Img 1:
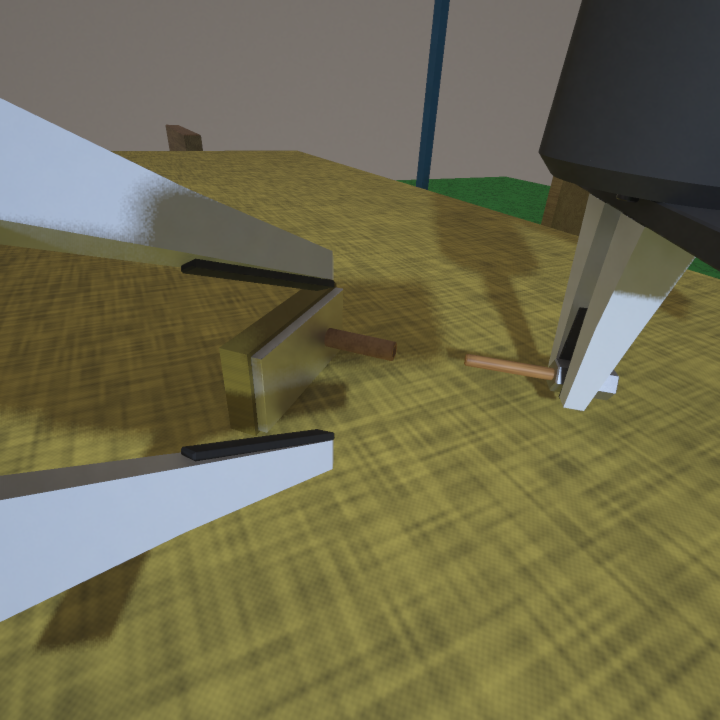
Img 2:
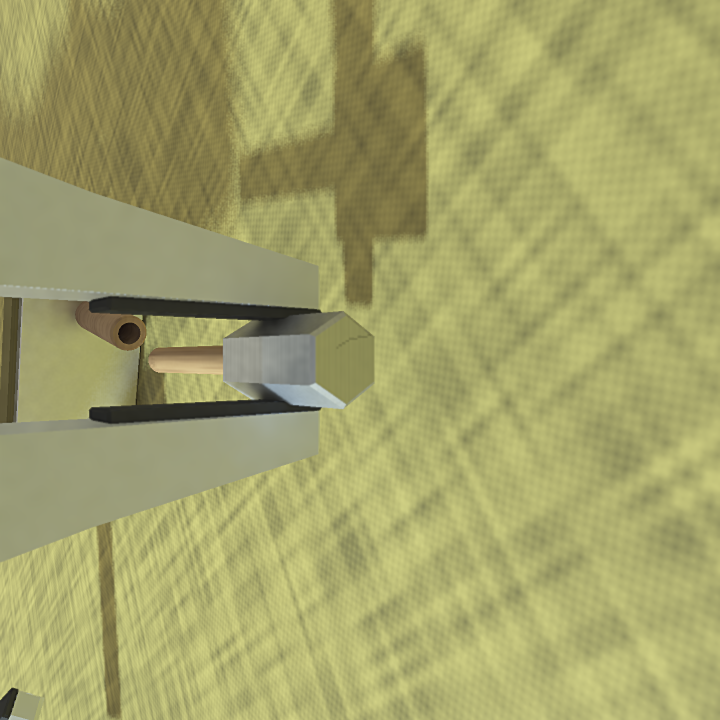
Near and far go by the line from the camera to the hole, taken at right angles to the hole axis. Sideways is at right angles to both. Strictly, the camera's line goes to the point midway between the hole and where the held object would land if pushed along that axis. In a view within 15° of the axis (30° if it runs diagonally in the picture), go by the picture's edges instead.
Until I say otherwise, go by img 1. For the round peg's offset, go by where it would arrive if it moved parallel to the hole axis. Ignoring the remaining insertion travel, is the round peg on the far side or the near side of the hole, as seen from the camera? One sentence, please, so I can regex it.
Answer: It is on the near side.
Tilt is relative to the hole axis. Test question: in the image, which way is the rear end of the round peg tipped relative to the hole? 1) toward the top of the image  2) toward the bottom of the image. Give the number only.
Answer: 1
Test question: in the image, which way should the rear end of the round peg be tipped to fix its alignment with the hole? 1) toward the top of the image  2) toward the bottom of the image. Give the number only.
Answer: 2
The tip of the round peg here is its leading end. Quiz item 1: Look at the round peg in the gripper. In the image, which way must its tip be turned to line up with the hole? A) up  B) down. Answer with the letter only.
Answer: A
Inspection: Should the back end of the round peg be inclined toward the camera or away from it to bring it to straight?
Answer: The back end should be inclined 11° toward the camera.
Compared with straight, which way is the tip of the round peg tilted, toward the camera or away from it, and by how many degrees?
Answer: Toward the camera, 11°
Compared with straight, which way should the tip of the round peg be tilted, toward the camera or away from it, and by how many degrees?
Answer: Away from the camera, 11°
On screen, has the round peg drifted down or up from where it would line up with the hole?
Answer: Up
